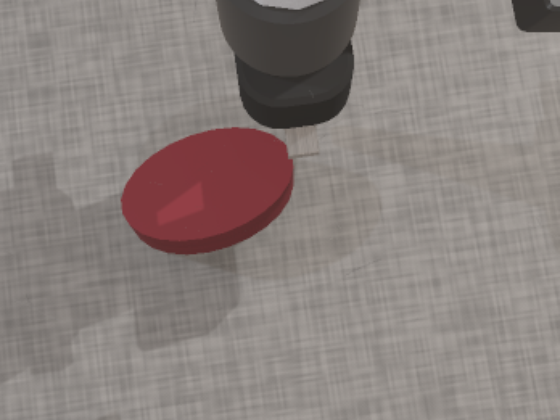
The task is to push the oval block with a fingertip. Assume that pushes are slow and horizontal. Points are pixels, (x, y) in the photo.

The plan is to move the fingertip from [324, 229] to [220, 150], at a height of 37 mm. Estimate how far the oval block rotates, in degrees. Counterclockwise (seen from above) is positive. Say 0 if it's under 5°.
36
